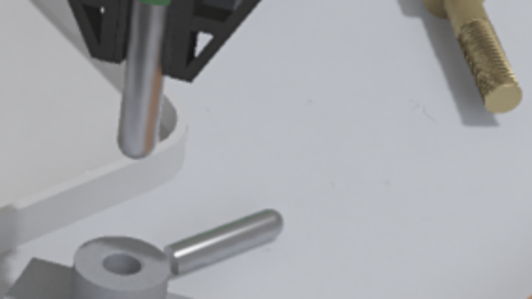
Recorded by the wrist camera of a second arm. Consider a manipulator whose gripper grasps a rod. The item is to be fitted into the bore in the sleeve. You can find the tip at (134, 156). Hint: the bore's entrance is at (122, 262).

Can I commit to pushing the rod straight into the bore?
Yes. It's lined up and straight, so push it straight in.
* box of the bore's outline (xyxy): [102, 251, 141, 273]
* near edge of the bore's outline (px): (120, 273)
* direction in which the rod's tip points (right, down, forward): [-0.11, 0.83, 0.55]
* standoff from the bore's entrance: 22.5 mm
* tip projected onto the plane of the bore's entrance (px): (122, 262)
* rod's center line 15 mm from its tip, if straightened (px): (144, 79)
